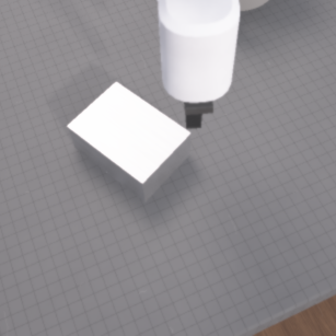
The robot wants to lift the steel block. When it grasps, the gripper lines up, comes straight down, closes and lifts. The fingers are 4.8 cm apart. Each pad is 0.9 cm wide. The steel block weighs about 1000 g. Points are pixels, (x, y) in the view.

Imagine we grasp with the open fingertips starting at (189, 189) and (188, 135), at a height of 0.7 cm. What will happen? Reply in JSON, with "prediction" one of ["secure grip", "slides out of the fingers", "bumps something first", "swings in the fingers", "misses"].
{"prediction": "slides out of the fingers"}
